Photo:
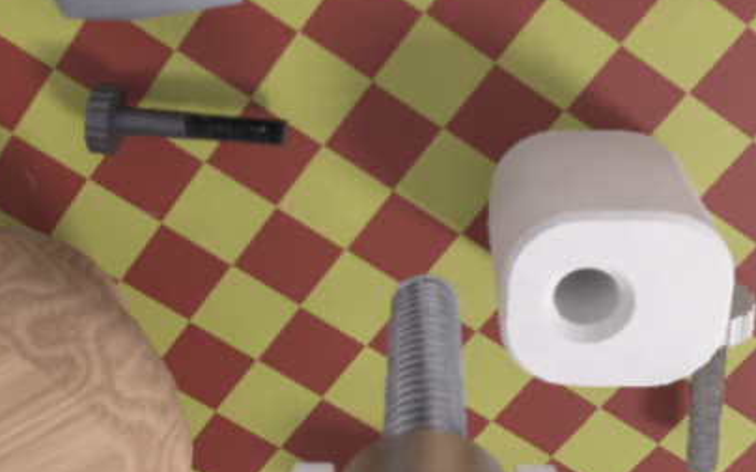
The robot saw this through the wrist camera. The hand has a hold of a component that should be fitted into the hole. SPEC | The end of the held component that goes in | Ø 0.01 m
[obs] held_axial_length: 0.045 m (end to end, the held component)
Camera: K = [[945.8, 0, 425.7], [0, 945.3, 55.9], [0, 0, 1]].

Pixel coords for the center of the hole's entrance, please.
(588,304)
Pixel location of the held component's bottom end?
(424,302)
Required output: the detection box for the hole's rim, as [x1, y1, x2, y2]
[554, 275, 622, 332]
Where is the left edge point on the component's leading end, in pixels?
(391,306)
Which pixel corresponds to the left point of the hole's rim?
(554,308)
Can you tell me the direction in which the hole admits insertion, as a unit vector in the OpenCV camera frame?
[0.00, -0.34, 0.94]
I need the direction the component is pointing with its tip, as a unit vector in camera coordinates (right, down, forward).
[0.00, -0.34, 0.94]
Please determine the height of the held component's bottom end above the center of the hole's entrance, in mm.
7.0
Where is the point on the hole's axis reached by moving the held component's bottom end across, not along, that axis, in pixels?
(595,332)
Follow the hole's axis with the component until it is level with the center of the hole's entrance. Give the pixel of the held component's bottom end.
(425,275)
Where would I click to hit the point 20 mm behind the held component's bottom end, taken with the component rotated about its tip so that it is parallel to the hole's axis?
(424,396)
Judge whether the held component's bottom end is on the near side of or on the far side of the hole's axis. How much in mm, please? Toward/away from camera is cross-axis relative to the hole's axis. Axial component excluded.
8.6 mm to the near side
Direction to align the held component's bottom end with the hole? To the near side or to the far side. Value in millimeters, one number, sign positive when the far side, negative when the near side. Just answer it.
8.6
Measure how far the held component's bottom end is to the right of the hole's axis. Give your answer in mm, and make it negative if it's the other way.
-23.9
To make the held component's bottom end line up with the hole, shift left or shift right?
Right
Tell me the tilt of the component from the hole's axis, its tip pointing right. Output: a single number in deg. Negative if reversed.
0
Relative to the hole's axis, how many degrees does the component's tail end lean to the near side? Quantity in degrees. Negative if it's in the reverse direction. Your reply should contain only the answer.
0
